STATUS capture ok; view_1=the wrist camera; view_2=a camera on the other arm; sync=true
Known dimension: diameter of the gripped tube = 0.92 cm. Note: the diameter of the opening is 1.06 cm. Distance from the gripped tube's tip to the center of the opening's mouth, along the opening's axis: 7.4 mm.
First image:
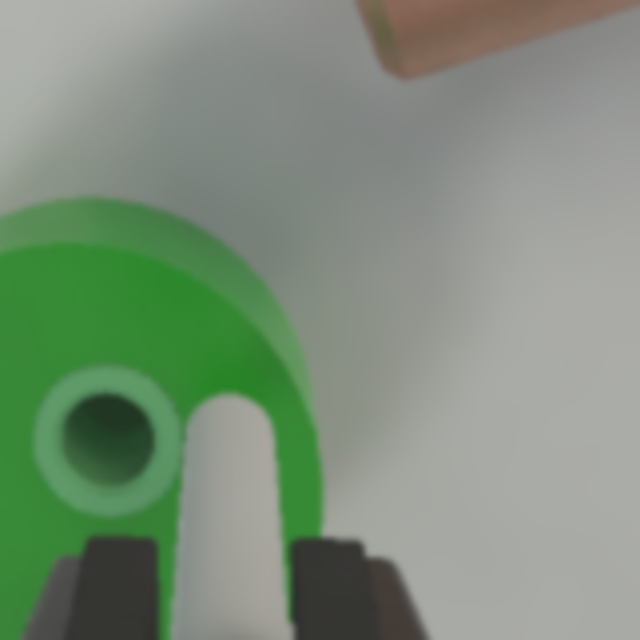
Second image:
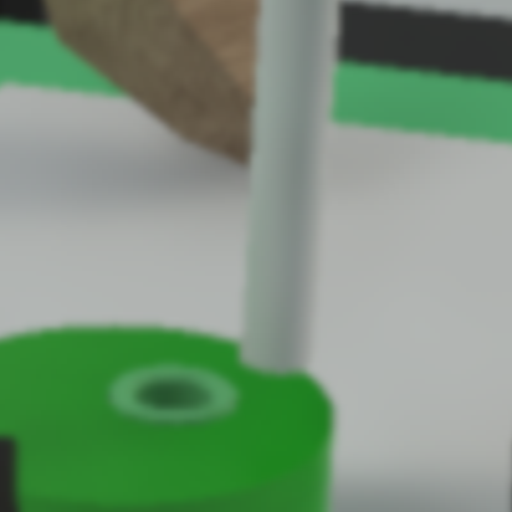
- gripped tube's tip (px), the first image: (229, 438)
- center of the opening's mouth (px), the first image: (107, 442)
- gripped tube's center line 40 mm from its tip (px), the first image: (229, 597)
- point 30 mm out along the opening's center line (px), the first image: (82, 547)
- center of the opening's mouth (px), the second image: (173, 391)
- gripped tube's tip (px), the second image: (276, 357)
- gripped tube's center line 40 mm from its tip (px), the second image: (296, 48)
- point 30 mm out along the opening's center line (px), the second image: (181, 170)
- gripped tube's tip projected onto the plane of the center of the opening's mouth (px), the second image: (273, 411)
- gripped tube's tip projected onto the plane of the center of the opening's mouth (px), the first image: (230, 416)
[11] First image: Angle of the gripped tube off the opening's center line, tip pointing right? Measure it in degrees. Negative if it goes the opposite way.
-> 0
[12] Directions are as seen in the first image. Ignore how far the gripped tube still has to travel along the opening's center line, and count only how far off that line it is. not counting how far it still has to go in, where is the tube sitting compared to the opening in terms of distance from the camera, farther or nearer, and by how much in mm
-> nearer, 5.1 mm
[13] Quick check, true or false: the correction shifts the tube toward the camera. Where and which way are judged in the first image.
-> False
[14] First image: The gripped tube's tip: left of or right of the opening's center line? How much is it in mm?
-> right, 13.0 mm
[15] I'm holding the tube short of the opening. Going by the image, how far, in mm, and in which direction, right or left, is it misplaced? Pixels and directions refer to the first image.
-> 13.0 mm, right
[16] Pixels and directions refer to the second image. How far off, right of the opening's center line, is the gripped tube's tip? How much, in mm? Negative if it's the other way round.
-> 13.0
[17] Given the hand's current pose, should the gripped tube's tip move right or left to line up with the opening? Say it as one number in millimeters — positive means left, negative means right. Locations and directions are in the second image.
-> 13.0
